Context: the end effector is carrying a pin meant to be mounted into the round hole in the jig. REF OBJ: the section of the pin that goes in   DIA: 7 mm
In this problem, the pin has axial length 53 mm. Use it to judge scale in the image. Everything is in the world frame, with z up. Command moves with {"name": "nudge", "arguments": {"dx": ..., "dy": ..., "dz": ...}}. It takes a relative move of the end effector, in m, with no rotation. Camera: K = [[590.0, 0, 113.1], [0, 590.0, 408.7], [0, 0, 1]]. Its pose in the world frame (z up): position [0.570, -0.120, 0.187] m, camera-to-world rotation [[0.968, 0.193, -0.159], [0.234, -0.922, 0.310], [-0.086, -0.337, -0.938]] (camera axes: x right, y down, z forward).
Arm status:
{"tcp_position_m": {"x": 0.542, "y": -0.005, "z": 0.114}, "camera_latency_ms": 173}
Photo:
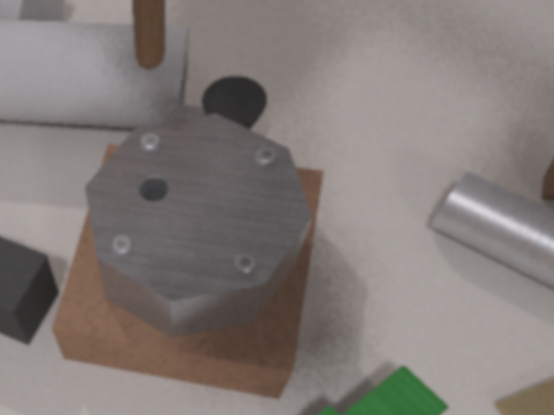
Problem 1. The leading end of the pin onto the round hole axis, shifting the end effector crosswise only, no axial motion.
{"name": "nudge", "arguments": {"dx": 0.000, "dy": 0.000, "dz": 0.000}}
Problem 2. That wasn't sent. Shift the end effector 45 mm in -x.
{"name": "nudge", "arguments": {"dx": -0.045, "dy": 0.000, "dz": 0.000}}
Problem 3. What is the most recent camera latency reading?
173 ms
